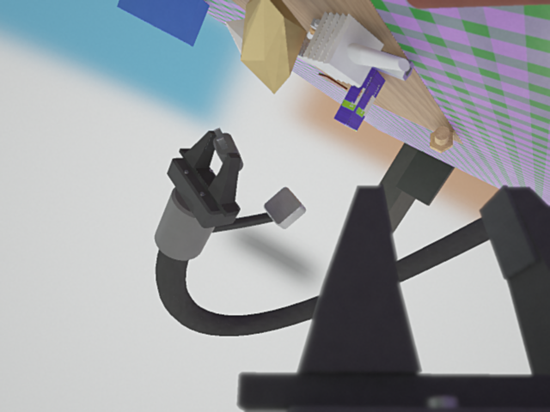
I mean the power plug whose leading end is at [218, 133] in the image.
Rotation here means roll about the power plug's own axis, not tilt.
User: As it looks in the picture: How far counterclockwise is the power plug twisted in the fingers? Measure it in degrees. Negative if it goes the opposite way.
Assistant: -16

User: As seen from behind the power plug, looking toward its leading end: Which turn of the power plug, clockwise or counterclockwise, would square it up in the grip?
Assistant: Clockwise

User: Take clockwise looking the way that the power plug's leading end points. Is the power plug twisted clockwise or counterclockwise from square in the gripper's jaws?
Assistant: Counterclockwise

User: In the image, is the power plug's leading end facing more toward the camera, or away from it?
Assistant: Toward

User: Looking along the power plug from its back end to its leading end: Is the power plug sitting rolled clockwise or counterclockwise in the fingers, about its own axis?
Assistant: Counterclockwise
